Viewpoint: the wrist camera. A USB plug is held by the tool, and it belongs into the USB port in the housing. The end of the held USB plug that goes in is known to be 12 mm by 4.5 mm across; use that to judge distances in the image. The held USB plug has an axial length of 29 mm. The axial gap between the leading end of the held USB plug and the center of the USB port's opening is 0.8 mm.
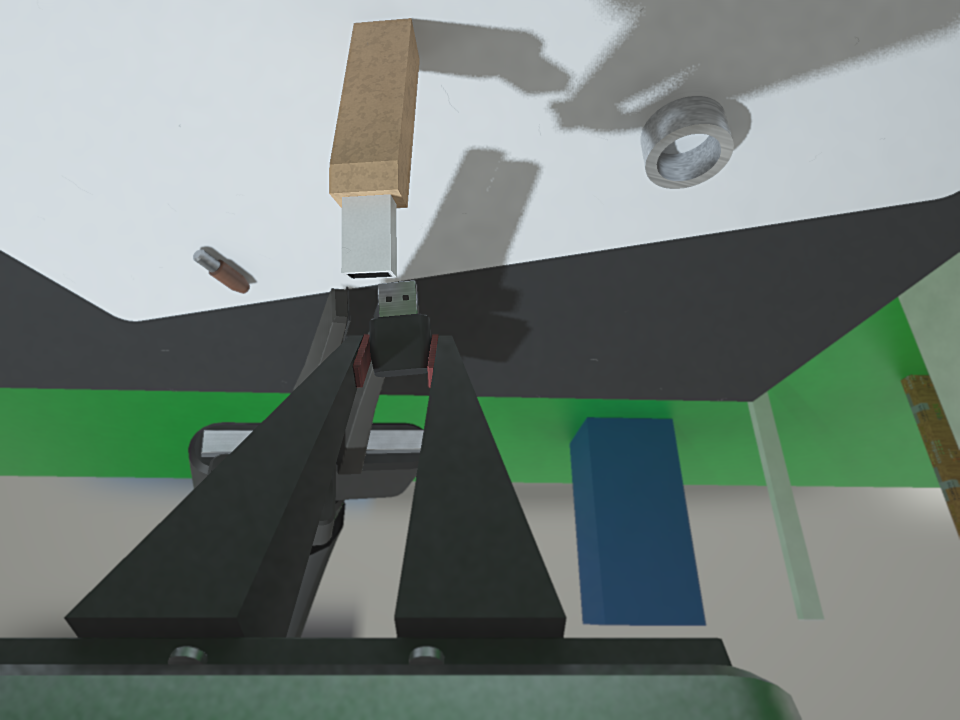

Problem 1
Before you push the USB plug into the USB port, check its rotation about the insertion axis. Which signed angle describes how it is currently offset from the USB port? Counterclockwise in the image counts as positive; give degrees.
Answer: -5°
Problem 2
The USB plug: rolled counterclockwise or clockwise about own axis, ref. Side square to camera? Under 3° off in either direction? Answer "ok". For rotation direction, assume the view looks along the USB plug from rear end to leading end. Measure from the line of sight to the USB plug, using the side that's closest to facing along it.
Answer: Counterclockwise
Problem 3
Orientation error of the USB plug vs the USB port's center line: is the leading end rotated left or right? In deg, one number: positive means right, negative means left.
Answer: -3
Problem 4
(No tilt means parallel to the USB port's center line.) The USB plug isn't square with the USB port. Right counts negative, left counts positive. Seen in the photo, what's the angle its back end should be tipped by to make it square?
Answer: 3°
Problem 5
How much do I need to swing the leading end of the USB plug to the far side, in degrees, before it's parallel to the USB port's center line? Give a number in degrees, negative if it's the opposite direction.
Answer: -8
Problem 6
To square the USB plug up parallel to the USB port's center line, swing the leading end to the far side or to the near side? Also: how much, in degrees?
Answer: Near side, 8°
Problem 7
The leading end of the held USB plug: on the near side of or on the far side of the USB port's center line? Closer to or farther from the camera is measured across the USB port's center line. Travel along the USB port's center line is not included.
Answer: Far side
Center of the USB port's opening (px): [369, 275]
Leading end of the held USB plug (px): [397, 284]
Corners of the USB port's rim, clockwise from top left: [347, 273], [387, 272], [391, 276], [352, 278]
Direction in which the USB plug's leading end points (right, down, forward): [-0.09, -0.96, 0.25]
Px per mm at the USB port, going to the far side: 0.9
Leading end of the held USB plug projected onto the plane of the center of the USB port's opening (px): [397, 281]
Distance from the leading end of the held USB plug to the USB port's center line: 11.0 mm
